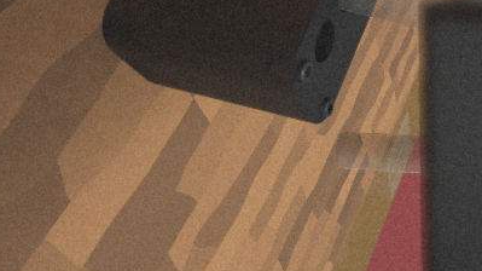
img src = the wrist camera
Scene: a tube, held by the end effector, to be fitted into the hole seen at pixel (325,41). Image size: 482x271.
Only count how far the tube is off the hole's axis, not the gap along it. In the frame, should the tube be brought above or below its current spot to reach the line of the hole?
Above
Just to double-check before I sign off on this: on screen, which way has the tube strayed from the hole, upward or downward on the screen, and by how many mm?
Downward, 24.4 mm
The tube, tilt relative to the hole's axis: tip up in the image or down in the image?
down
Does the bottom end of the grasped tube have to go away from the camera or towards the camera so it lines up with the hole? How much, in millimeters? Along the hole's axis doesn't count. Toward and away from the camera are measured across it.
9.0 mm towards
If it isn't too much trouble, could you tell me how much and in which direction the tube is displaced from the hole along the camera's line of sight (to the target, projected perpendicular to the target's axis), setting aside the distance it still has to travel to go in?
9.0 mm away from the camera
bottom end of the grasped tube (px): [342, 149]
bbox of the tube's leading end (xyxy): [335, 133, 349, 166]
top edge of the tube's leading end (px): [344, 133]
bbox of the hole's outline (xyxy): [315, 20, 334, 63]
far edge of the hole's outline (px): [332, 45]
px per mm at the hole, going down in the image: 4.2
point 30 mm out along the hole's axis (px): [447, 72]
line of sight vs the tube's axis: 68°
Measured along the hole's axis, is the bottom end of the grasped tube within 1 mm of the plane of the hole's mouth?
no
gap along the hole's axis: 7.9 mm
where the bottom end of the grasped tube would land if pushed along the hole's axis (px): [312, 142]
